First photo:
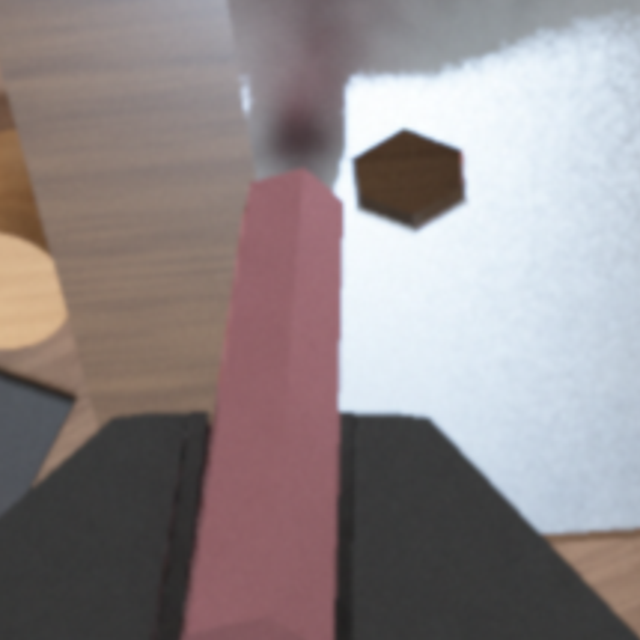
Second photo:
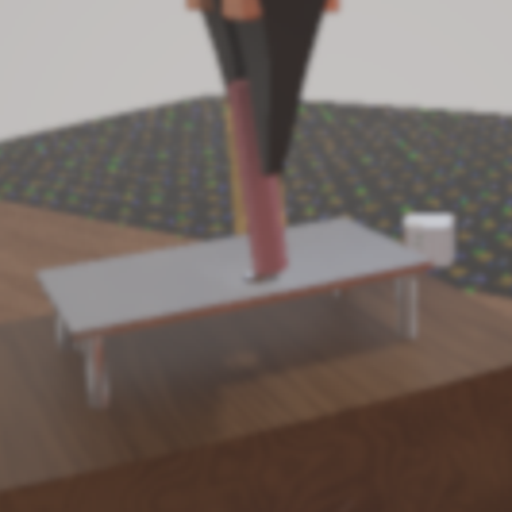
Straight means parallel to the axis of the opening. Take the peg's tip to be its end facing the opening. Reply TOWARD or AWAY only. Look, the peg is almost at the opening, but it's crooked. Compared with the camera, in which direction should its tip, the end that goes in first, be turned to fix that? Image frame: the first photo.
TOWARD
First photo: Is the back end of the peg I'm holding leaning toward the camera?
Yes.
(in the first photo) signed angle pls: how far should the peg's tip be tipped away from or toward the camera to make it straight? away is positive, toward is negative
-3.8°
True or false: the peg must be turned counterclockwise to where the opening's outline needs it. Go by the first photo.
True
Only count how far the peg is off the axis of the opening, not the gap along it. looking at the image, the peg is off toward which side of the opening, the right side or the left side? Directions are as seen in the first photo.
the left side
